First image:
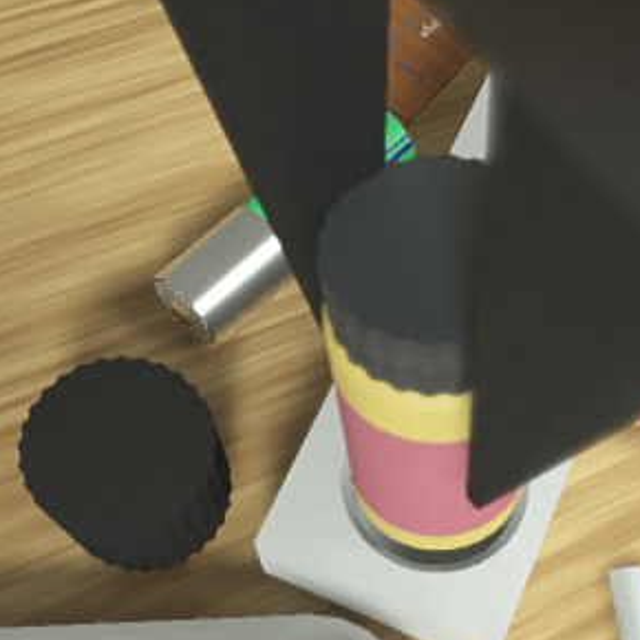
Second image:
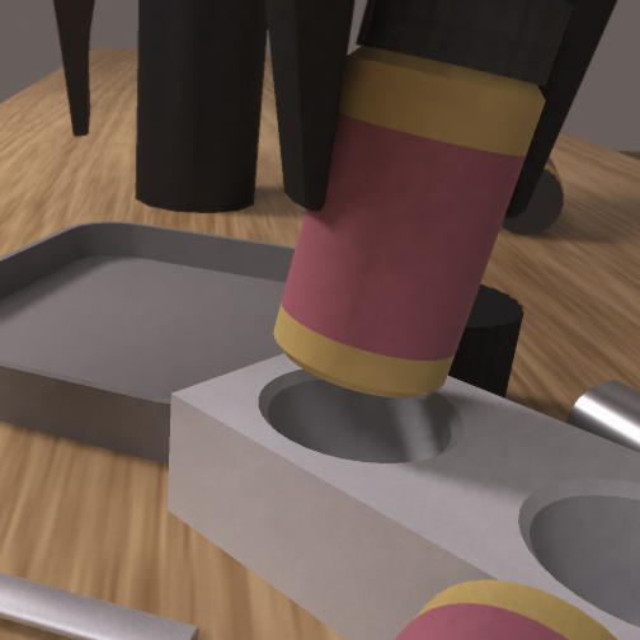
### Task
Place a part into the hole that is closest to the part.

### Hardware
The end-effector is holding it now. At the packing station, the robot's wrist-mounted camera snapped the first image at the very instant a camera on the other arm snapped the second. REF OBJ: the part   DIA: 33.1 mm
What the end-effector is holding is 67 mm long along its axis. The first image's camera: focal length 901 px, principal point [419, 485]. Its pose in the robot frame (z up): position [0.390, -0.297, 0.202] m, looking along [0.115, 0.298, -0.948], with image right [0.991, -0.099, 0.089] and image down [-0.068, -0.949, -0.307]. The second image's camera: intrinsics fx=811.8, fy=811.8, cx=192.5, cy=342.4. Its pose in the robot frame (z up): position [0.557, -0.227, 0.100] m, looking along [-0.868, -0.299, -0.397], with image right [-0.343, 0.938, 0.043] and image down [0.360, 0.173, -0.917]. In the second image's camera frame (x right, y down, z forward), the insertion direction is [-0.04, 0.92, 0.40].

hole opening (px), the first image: [435, 479]
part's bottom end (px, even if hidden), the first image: [437, 474]
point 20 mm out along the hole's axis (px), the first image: [447, 446]
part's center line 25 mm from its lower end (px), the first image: [438, 409]
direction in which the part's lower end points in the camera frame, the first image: [0.02, 0.43, 0.90]
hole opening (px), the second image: [359, 409]
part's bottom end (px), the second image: [355, 362]
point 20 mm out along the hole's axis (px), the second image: [372, 312]
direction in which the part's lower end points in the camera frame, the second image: [-0.21, 0.91, 0.36]
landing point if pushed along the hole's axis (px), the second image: [349, 405]
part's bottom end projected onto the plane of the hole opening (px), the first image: [432, 489]
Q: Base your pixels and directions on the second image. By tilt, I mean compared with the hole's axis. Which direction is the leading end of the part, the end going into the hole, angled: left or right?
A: left
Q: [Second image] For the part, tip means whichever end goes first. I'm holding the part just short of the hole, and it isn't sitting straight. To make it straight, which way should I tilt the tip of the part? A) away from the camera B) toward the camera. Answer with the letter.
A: A
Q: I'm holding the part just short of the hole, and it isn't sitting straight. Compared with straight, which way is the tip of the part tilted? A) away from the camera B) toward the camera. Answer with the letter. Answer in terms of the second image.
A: B
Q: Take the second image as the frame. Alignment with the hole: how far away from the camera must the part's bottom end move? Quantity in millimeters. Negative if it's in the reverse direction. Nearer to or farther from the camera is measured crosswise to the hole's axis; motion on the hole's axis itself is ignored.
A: -1
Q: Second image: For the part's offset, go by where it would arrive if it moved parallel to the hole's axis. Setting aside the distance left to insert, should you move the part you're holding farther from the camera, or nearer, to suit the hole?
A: Nearer
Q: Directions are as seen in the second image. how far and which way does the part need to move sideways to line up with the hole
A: 2 mm right
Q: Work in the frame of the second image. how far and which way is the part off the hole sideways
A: 2 mm left
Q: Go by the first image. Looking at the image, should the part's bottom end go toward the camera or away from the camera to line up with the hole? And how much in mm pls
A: away, 2 mm
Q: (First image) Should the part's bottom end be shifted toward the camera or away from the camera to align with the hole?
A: away
